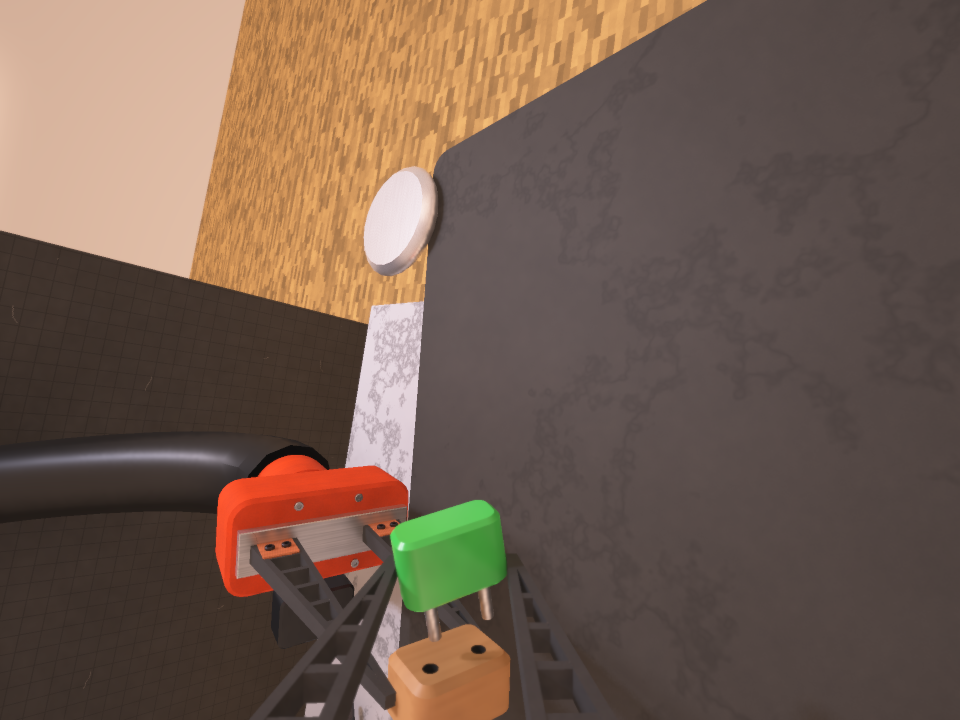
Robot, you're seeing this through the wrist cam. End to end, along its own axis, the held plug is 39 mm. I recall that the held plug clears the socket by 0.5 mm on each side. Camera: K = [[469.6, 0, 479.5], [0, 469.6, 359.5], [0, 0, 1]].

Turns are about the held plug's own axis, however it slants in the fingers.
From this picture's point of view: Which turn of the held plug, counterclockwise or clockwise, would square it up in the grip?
Clockwise
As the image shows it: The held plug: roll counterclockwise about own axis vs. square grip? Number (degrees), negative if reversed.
21
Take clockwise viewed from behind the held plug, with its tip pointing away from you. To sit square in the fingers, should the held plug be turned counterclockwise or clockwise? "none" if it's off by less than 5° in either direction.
Clockwise
